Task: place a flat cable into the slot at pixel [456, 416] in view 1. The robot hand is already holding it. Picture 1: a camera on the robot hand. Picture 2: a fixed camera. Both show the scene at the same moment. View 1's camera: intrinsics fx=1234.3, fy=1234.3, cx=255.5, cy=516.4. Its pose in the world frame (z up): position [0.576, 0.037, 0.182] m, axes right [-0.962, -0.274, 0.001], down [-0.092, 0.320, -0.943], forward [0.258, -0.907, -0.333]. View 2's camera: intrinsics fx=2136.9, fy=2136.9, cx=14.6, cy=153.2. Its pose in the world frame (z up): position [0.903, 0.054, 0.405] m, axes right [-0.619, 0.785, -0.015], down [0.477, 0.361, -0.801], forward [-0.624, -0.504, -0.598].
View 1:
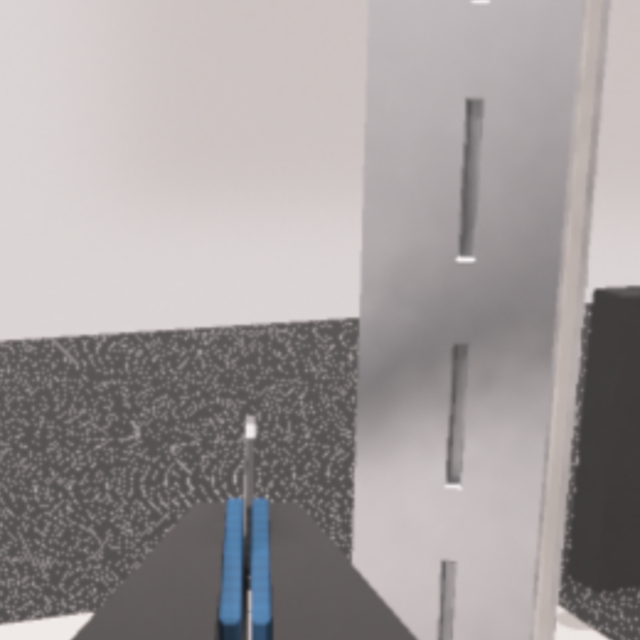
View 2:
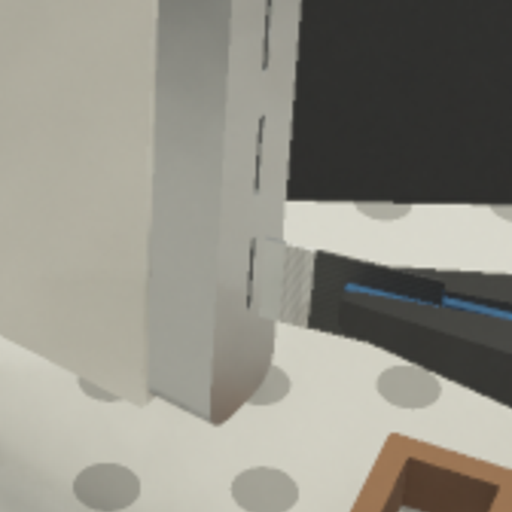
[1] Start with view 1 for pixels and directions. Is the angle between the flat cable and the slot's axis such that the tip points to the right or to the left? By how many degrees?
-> Left, 16°

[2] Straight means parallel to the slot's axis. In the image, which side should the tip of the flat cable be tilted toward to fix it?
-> Right

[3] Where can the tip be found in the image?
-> (248, 487)

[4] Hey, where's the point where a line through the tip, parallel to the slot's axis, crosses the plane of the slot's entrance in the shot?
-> (282, 451)

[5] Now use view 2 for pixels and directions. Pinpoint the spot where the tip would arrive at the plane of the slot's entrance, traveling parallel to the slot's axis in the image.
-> (190, 243)

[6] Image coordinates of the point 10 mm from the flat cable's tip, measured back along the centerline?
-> (311, 289)

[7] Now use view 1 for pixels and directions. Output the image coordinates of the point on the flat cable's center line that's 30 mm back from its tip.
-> (246, 573)

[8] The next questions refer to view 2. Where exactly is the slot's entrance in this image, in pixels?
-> (259, 156)

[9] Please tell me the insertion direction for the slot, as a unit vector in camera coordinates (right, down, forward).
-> [-0.79, -0.36, 0.50]

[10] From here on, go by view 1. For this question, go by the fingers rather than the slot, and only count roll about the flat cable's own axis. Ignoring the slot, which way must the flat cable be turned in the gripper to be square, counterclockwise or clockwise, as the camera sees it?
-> It must be turned counterclockwise in the gripper.

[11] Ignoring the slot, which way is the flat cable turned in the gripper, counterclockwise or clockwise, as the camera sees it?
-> It's turned clockwise in the gripper.

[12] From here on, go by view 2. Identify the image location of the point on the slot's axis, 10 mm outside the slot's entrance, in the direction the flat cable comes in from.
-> (300, 174)

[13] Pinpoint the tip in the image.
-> (263, 276)

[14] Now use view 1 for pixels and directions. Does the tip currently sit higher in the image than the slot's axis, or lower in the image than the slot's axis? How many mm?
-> Lower, 7.0 mm

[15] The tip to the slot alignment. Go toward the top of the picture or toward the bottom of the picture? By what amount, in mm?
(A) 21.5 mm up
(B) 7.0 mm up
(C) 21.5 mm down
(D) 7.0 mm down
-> B
